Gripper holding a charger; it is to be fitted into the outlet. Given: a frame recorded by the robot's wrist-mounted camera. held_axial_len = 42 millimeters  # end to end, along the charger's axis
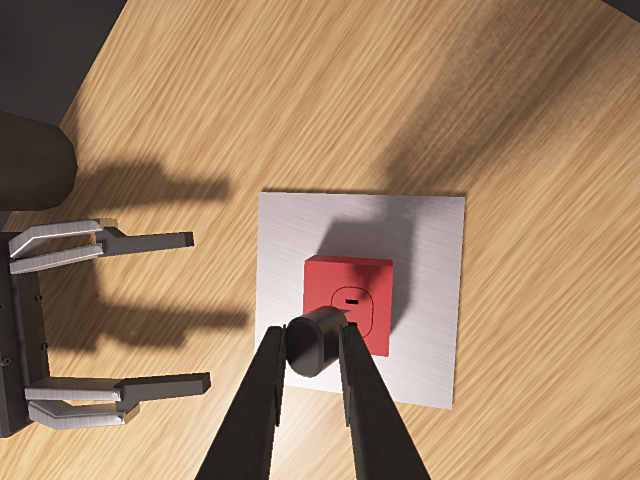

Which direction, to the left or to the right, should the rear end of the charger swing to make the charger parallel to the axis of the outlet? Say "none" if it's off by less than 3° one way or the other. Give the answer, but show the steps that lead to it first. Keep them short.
Leading end at (345, 322)
30 mm back along its center line: (316, 339)
If it were straight, that would be at (336, 344)
The difference has a component of 21.0 px to the left
At about 2.31 px/mm, that's 21.0 / 2.31 = 9.1 mm
Its rear end leans asin(9.1 / 30) = 18° that way, so its leading end points to the right
So: Right

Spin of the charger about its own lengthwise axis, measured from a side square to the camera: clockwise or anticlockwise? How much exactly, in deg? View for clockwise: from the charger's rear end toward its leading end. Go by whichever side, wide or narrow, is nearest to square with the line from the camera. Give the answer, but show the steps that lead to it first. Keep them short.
Across its leading end, its midline runs from (345, 336) to (345, 309)
Square to the camera, that would run from (352, 335) to (338, 310)
So it's rolled about 35° clockwise
So: Clockwise, 35°

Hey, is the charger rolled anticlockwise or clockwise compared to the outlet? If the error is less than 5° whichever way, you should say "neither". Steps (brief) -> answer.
Across its leading end, its midline runs from (345, 336) to (345, 309)
Matched to the outlet, that would run from (344, 336) to (346, 309)
So it's rolled about 2° anticlockwise
So: neither

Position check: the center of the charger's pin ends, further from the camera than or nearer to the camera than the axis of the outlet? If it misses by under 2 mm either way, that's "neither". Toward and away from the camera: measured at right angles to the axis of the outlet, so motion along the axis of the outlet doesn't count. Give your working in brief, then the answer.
Leading end at (345, 322), outlet at (351, 312)
Gap along the axis ≈ 16.2 mm
Pushed straight in, it lands at (348, 313)
Its miss has a component of 1.7 px further from the camera
Scale that way ≈ 1.72 px/mm
Offset = 1.7 / 1.72 = 1.0 mm
So: neither
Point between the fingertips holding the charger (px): (312, 341)
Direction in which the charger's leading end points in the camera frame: [0.51, -0.02, 0.86]
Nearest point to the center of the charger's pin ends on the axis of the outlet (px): (348, 321)
